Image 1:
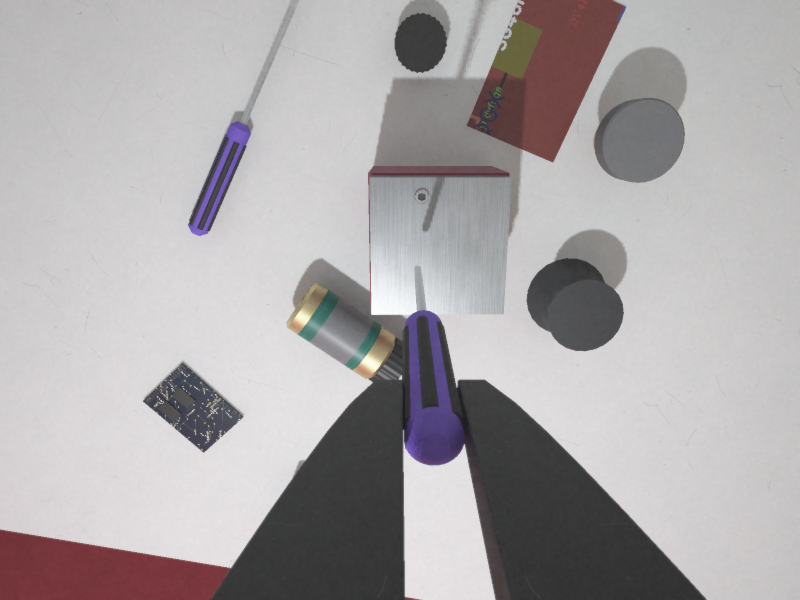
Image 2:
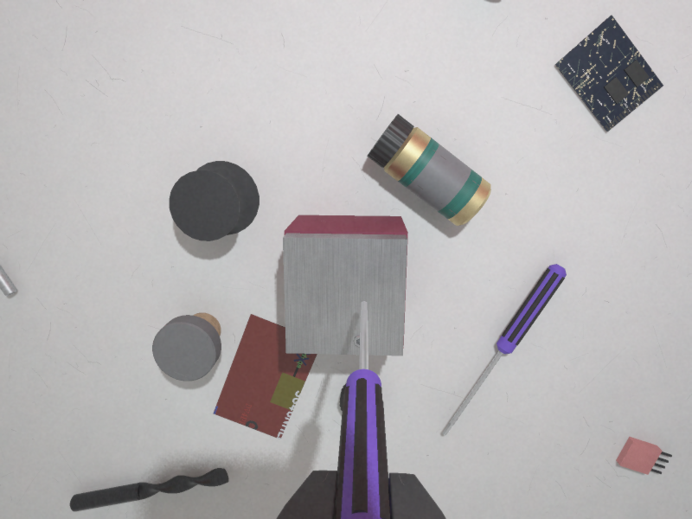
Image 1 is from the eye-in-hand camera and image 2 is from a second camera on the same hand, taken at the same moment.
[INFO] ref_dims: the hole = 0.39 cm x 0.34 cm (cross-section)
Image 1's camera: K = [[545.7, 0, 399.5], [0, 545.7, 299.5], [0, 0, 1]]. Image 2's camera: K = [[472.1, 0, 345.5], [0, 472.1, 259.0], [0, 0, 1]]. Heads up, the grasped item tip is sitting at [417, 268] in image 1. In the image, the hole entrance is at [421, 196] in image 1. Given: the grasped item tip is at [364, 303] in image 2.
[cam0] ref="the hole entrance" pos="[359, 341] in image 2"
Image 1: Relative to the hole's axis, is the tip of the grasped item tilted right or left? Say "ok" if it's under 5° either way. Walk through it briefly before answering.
Tip at [417, 268]
50 mm back along its center line: [420, 301]
If it were straight, that would be at [421, 303]
The difference has a component of 0.9 px left
At about 2.83 px/mm, that's 0.9 / 2.83 = 0.3 mm
Its tail end leans asin(0.3 / 50) = 0° that way
So: ok
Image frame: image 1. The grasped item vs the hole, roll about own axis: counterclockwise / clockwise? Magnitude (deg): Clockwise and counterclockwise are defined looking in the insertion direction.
Can't tell exactly from this view: probably between 22° clockwise and 10° counterclockwise. A closer look or another angle would help.
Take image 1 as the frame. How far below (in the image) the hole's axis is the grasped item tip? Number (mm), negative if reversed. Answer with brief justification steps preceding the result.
Tip at [417, 268], hole at [421, 196]
Gap along the axis ≈ 19.3 mm
Pushed straight in, it lands at [416, 258]
Its miss has a component of 62.0 px down in the image
Scale that way ≈ 2.13 px/mm
Offset = 62.0 / 2.13 = 29.1 mm
So: 29.1
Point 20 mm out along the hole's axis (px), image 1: [423, 202]
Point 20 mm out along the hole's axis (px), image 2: [358, 358]
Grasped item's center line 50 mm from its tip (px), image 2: [363, 348]
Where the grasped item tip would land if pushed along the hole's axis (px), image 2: [364, 291]
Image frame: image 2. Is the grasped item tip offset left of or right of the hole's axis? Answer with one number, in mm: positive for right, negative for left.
1.7
